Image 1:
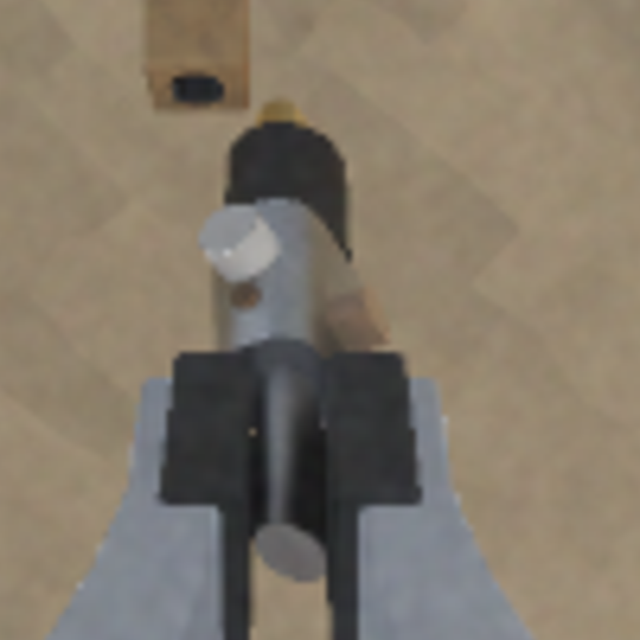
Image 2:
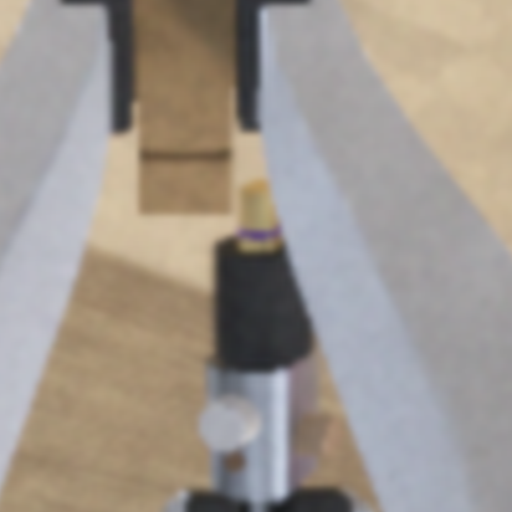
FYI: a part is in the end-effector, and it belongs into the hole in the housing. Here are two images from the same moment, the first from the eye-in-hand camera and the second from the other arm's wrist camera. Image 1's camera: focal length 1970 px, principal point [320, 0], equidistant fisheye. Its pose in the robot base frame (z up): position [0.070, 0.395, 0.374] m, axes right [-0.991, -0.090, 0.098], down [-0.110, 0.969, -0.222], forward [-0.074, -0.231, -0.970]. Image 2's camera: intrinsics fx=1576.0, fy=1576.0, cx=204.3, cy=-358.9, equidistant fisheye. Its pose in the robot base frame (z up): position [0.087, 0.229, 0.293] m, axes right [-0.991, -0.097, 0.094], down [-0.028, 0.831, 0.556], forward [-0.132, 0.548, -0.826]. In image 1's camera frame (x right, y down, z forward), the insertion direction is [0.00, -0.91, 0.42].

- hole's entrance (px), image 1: [197, 89]
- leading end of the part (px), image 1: [286, 124]
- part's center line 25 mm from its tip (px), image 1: [288, 315]
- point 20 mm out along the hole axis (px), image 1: [193, 296]
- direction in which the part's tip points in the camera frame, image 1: [-0.02, -0.59, 0.81]
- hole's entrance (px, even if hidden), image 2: [185, 178]
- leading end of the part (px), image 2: [262, 185]
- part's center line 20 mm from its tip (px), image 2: [264, 358]
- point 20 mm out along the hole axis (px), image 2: [185, 308]
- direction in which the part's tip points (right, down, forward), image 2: [-0.01, -0.99, 0.12]
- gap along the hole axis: 2.7 mm
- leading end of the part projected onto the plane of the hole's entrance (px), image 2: [263, 166]
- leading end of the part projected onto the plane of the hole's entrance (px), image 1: [286, 97]

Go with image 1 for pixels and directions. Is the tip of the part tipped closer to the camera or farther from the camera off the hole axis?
farther

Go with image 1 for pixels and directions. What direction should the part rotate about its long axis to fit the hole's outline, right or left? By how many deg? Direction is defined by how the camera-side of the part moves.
Can't tell exactly from this view: probably between 12° right and 42° right. A closer look or another angle would help.

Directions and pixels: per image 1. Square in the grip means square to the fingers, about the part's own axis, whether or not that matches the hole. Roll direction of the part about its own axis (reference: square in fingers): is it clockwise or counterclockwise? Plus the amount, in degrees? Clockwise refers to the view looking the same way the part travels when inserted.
Can't tell exactly from this view: probably between 9° counterclockwise and 39° counterclockwise. A closer look or another angle would help.

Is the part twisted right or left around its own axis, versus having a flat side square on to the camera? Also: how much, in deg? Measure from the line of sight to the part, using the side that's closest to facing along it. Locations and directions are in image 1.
Unclear from this view: somewhere between 63° left and 21° left. A closer look or another angle would help.

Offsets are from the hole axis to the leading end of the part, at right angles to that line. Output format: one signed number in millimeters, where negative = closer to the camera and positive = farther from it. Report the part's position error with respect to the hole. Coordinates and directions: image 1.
1.7

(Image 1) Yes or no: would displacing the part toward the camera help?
Yes
